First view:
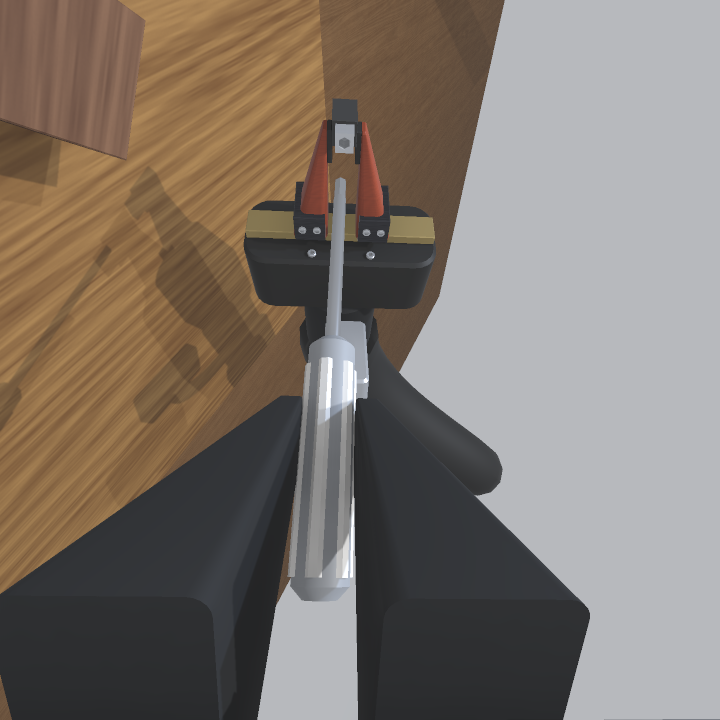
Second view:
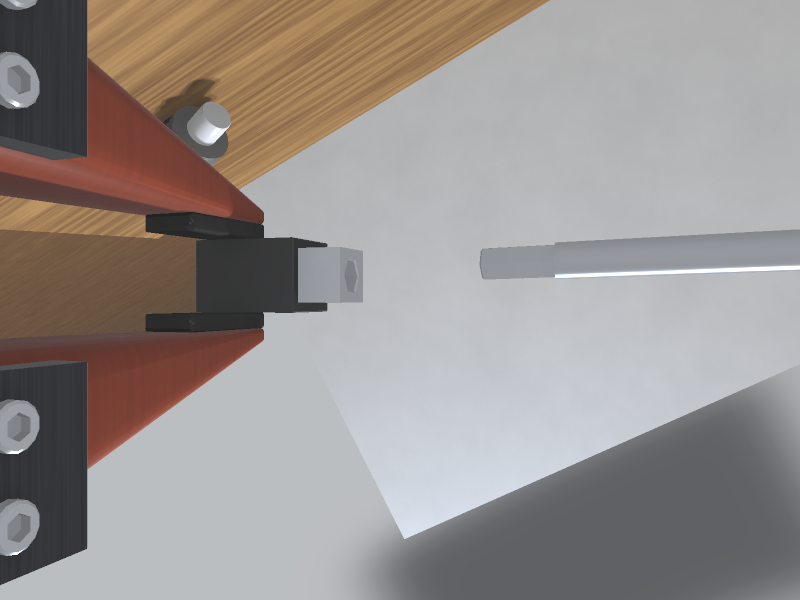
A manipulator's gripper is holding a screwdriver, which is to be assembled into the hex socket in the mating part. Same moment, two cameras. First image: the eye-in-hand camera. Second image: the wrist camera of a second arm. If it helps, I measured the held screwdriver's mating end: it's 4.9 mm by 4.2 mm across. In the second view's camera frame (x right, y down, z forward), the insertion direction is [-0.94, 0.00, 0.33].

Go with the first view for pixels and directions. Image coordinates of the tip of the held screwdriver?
(340, 181)
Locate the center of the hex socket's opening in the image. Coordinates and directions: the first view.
(344, 143)
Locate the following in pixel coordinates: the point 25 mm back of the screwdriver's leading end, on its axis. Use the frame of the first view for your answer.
(338, 226)
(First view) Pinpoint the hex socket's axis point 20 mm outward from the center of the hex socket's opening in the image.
(344, 173)
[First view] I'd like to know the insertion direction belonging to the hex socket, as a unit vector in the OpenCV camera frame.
[-0.02, -0.86, 0.50]
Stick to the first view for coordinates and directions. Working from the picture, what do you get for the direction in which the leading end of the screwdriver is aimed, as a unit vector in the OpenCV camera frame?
[0.01, -0.89, 0.46]
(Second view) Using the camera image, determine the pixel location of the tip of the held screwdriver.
(483, 263)
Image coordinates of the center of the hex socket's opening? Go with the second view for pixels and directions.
(351, 275)
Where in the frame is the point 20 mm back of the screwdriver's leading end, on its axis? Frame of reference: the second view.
(635, 257)
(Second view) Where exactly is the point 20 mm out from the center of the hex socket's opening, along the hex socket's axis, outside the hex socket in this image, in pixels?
(480, 274)
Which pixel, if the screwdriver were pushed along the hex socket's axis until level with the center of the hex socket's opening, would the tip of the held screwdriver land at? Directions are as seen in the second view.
(343, 266)
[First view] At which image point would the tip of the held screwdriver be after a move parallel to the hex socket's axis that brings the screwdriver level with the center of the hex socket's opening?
(341, 150)
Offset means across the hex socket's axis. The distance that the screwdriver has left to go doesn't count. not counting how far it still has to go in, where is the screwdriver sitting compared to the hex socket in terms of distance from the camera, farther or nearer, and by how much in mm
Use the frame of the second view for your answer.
nearer, 3.2 mm
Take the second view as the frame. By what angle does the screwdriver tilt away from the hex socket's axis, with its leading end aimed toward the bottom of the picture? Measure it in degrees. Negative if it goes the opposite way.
1
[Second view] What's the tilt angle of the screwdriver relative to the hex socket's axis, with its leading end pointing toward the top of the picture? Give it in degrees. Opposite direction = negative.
-1
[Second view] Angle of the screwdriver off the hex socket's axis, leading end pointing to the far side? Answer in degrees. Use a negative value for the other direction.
3
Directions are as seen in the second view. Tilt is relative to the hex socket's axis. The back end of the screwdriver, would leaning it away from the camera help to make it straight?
Yes
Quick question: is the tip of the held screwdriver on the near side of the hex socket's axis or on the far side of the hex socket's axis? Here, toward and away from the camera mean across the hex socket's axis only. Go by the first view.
Far side
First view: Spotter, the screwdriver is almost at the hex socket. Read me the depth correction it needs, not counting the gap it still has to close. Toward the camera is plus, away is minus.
+3.2 mm
